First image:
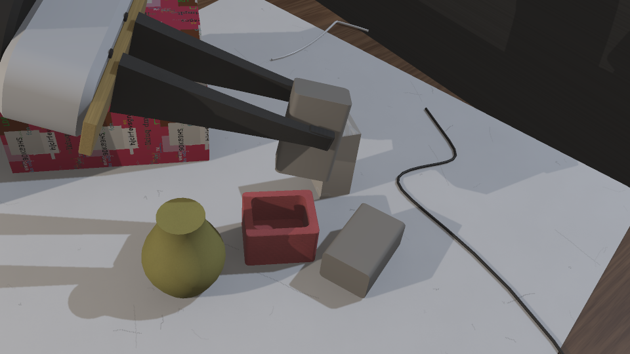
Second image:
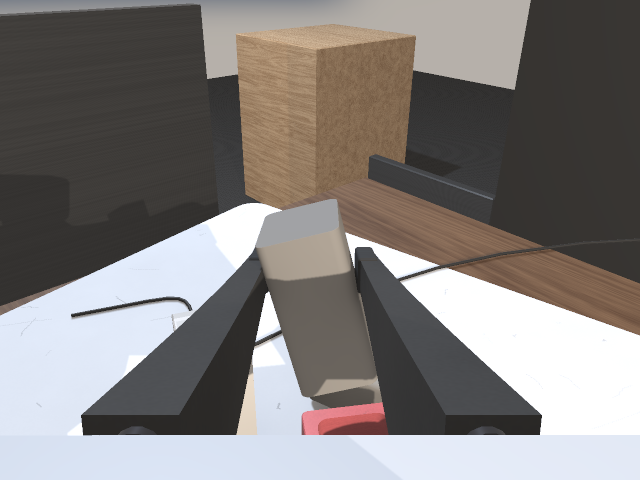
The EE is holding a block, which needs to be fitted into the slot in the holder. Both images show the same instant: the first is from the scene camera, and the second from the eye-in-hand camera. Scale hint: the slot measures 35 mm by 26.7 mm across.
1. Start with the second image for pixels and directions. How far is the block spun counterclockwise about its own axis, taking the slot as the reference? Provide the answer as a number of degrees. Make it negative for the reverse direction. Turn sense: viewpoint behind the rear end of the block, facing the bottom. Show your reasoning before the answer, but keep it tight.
Across its bottom, its midline runs from (303, 369) to (374, 353)
Matched to the slot, that would run from (303, 372) to (373, 351)
So it's rolled about 9° clockwise
Final answer: -9
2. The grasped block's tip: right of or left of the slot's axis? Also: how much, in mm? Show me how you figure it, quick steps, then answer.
Bottom at (338, 361), slot at (362, 454)
Gap along the axis ≈ 31.7 mm
Pushed straight in, it lands at (336, 429)
Its miss has a component of 27.6 px left
Scale that way ≈ 2.86 px/mm
Offset = 27.6 / 2.86 = 9.7 mm
Final answer: 9.7 mm left
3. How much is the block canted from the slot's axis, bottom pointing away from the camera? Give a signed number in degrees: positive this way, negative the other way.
-7
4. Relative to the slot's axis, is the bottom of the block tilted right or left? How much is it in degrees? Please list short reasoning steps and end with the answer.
Bottom at (338, 361)
50 mm back along its center line: (299, 222)
If it were straight, that would be at (342, 227)
The difference has a component of 45.4 px left
At about 3.39 px/mm, that's 45.4 / 3.39 = 13.4 mm
Its rear end leans asin(13.4 / 50) = 16° that way, so its bottom points right
Final answer: 16° right
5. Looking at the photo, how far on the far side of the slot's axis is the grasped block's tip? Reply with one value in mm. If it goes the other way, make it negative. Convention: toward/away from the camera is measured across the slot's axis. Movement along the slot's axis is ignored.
9.8
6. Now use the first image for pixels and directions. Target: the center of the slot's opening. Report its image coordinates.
(280, 211)
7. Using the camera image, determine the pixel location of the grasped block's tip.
(301, 167)
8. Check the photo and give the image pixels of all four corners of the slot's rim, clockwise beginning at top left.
(250, 197), (305, 195), (310, 226), (253, 229)
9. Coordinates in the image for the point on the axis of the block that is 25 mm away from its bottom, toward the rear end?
(311, 130)
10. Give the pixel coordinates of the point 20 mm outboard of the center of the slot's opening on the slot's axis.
(282, 189)
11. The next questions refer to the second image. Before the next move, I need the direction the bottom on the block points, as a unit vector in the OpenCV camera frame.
[0.25, 0.91, 0.33]
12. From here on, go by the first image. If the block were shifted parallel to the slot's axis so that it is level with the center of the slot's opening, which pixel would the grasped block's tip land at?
(297, 202)
